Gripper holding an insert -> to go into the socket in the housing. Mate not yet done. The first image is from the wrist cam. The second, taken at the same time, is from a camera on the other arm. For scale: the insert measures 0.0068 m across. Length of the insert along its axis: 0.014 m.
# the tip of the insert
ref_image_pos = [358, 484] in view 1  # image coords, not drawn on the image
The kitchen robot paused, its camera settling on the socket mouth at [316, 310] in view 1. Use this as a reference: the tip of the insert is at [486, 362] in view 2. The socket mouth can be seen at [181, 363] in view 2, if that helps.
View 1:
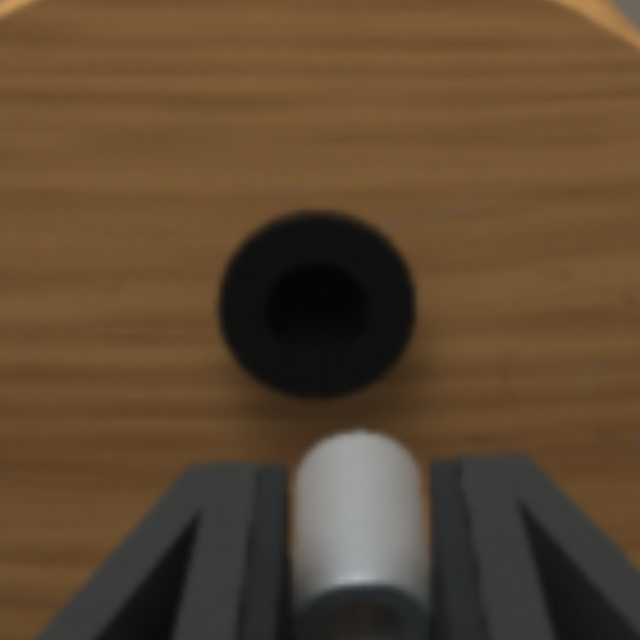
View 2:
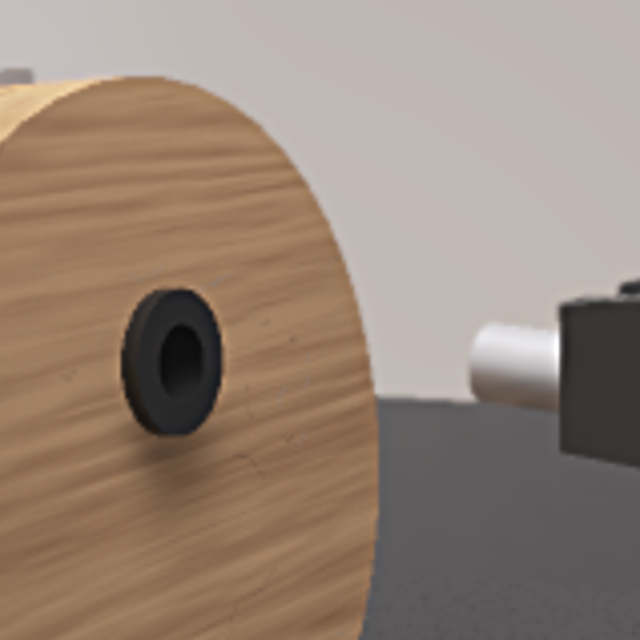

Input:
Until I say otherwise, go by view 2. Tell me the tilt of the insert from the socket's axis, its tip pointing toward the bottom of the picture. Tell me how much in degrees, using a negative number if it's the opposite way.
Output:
-6.1

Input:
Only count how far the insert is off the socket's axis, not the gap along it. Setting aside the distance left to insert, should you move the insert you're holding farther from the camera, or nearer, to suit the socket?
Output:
Nearer

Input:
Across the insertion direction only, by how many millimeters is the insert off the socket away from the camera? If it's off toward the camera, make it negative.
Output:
+2.5 mm
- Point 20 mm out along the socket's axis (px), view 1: [312, 416]
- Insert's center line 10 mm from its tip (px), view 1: [361, 584]
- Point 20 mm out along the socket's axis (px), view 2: [360, 368]
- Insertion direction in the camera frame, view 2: [-0.81, -0.11, 0.58]
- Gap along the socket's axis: 31.3 mm
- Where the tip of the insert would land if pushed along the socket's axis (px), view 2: [197, 354]
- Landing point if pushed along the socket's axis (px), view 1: [353, 304]
